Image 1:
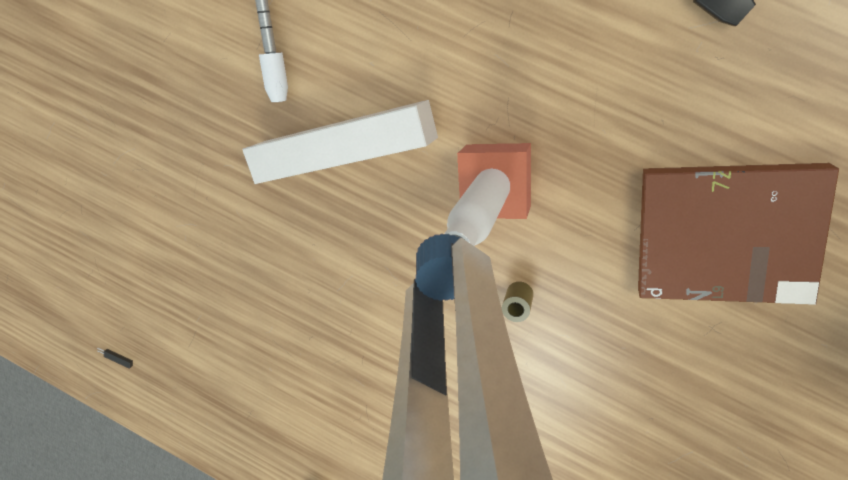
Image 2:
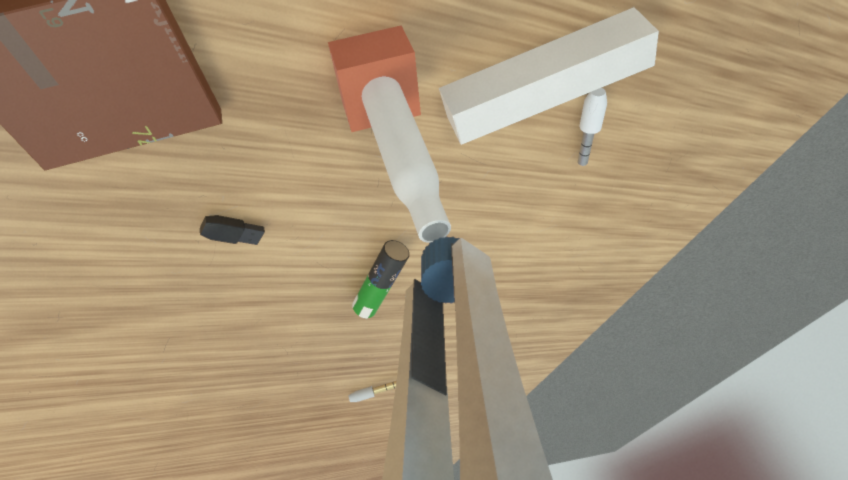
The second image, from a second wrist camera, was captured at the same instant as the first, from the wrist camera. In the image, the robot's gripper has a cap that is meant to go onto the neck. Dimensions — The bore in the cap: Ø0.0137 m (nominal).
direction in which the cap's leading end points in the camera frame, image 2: [0.00, -0.60, 0.80]
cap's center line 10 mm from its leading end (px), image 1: [444, 275]
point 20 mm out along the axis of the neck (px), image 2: [452, 277]
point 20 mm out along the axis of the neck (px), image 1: [440, 270]
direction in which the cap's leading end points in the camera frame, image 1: [0.00, -0.60, 0.80]
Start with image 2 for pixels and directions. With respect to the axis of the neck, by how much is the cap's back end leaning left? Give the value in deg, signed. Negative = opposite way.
+11
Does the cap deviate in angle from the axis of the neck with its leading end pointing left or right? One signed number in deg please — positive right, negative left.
+11
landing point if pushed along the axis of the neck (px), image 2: [438, 233]
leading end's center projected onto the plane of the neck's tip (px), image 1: [451, 243]
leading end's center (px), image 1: [443, 255]
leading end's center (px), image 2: [448, 258]
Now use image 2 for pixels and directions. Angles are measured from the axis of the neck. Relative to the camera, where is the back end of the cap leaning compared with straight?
Toward the camera
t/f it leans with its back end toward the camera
true
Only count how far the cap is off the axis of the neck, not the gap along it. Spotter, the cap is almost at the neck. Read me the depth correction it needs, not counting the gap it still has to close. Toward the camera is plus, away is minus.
+1.6 mm
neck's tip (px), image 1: [454, 247]
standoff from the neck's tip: 11.3 mm
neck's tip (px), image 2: [435, 232]
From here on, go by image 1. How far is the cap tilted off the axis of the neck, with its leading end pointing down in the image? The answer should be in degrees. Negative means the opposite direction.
-15
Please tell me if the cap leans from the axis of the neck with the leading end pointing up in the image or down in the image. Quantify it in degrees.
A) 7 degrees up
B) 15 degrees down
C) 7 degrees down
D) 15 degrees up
D
